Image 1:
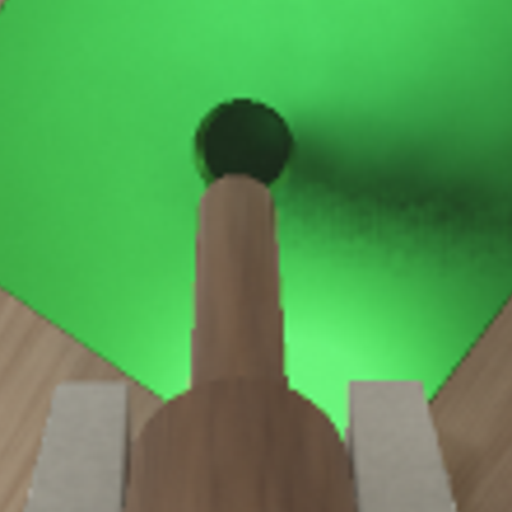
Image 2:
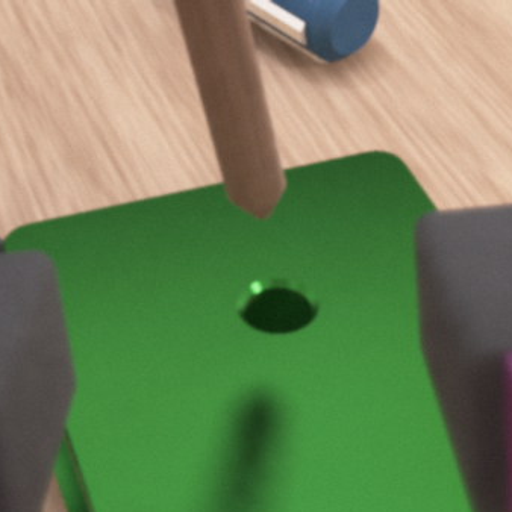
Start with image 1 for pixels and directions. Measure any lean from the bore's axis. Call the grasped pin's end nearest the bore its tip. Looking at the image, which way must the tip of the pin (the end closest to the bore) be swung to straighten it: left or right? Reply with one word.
right

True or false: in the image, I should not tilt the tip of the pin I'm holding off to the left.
True

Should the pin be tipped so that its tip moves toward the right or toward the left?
Its tip should move toward the right.

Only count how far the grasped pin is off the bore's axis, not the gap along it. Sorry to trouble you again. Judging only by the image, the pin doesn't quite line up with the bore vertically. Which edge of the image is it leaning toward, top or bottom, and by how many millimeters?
Bottom, 1.1 mm

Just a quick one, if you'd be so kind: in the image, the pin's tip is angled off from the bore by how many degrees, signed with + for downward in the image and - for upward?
-6°

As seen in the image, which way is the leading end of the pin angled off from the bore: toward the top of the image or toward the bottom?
top

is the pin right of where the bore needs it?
yes

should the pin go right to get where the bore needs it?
no
